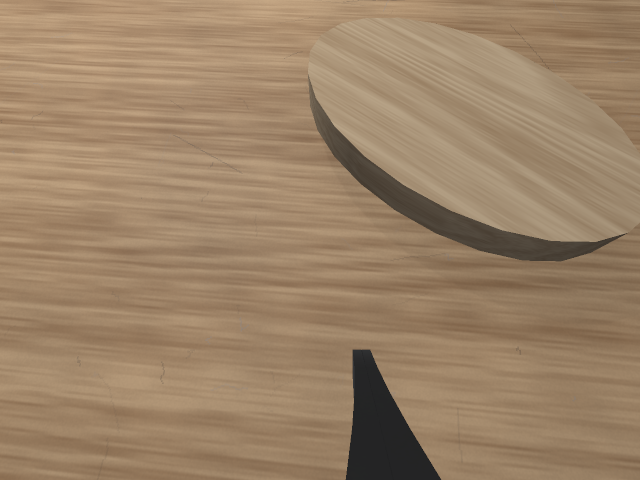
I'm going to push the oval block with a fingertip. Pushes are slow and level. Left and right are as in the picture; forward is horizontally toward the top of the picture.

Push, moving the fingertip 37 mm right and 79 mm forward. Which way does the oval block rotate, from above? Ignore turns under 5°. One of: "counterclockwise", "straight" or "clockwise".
straight

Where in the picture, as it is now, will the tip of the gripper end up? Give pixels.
[444, 155]

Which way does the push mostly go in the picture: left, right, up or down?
up
